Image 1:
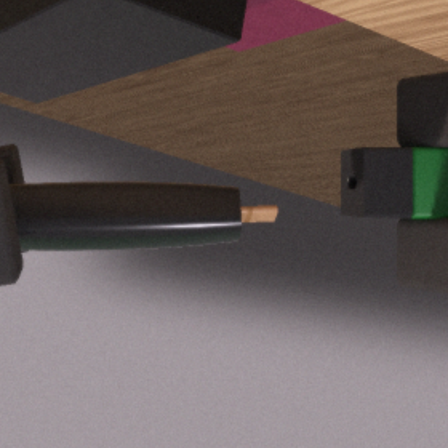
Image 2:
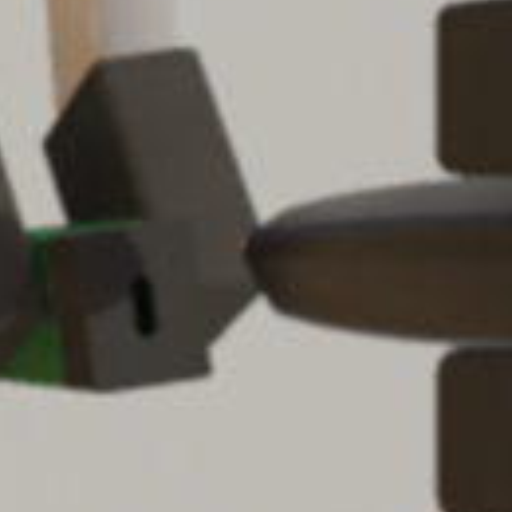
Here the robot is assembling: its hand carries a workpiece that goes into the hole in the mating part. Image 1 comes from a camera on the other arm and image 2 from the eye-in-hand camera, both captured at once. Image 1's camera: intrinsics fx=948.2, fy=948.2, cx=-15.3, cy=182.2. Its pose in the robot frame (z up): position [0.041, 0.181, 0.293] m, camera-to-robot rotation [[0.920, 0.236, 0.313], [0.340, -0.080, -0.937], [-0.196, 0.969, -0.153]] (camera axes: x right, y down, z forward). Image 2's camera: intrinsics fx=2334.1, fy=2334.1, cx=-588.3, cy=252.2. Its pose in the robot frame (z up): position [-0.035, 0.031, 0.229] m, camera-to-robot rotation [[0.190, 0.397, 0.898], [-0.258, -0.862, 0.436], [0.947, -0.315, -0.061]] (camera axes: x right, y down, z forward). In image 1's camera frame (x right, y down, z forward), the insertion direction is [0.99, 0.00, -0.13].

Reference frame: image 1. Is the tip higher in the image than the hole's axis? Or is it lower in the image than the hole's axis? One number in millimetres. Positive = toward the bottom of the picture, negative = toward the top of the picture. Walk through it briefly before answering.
Tip at [275, 213], hole at [351, 182]
Gap along the axis ≈ 9.7 mm
Pushed straight in, it lands at [356, 214]
Its miss has a component of 31.5 px toward the bottom of the picture
Scale that way ≈ 8.05 px/mm
Offset = 31.5 / 8.05 = 3.9 mm
=> +3.9
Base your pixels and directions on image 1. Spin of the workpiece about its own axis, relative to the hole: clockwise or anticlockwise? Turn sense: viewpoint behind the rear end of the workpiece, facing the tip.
Anticlockwise
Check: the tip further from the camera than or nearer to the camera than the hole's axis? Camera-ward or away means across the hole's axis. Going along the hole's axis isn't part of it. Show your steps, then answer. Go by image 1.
Image 1: tip at [275, 213], hole at [351, 182]
Image 2: tip at [259, 262], hole at [144, 306]
Let g be the gap along the axis, d the offset away from image 1's camera, and s the offset downward in image 1
s ≈ 3.9 mm
In image 1 it looks 8.8 mm out along the axis: 0.97 g + 0.24 d = 8.8
In image 2 it looks -3.1 mm across the axis (down is positive): 0.98 d - 0.19 s = -3.1
Solving: g = 9.7 mm, d = -2.4 mm
=> Nearer
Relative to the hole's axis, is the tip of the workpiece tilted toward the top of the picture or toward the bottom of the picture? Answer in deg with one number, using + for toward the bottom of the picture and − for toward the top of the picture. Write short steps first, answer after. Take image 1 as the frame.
Tip at [275, 213]
30 mm back along its center line: [34, 217]
If it were straight, that would be at [34, 212]
The difference has a component of 4.4 px toward the bottom of the picture
At about 7.79 px/mm, that's 4.4 / 7.79 = 0.6 mm
Its rear end leans asin(0.6 / 30) = 1° that way, so its tip points toward the top of the picture
=> -1
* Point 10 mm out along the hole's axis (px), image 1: [269, 182]
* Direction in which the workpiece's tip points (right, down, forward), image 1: [0.99, -0.02, -0.13]
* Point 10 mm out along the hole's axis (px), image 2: [210, 308]
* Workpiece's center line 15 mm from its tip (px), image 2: [386, 261]
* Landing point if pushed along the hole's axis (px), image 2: [192, 263]
